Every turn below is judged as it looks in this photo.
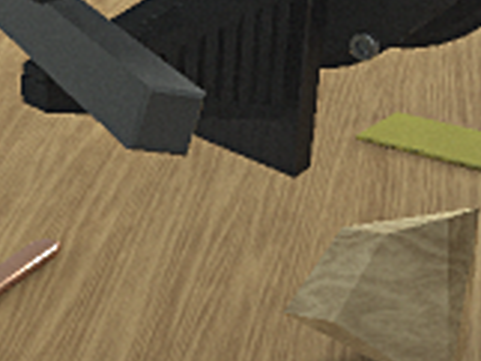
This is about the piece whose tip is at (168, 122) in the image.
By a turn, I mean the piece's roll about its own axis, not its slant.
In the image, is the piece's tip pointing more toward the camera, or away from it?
toward
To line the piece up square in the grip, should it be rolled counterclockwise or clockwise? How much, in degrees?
counterclockwise, 19°
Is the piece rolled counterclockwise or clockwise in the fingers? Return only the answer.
clockwise
